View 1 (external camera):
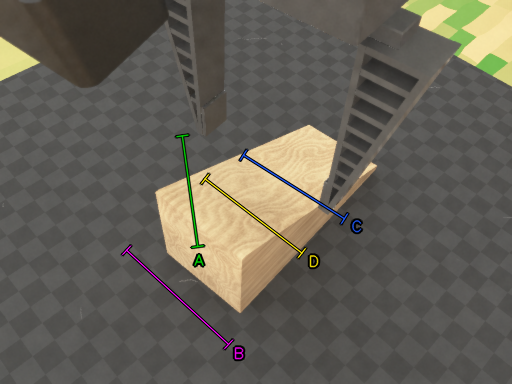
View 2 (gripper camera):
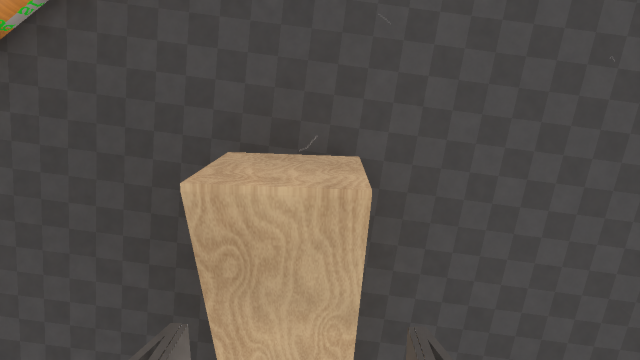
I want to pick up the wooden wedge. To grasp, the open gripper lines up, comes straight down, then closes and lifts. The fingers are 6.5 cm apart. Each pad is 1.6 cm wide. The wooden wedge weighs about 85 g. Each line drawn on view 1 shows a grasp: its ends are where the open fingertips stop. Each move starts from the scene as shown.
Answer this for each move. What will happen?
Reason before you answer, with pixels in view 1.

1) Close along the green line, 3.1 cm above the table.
Open fingertips: (182, 135) and (197, 246)
Way in: a finger hits the wooden wedge at (196, 224).
Answer: A finger hits the wooden wedge on the way in.

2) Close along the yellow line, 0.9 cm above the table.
Open fingertips: (205, 178) and (301, 253)
Way in: clear.
The fingers overlap it by 2.8 cm from their tips.
Width at the pads: 4.7 cm
Once gripped, the pads press on it head-on.
Weight: about 85 g
Center of mass: (259, 209), 0.1 cm horizontally from the middle of where it's gripped
The pads can hold that.
Answer: It's held firmly, and lifts cleanly.

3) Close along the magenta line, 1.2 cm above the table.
Open fingertips: (126, 250) and (228, 344)
Way in: clear.
Between the pads: nothing. They close 0.8 cm to the side of it.
Answer: The fingers miss it, and close on air.
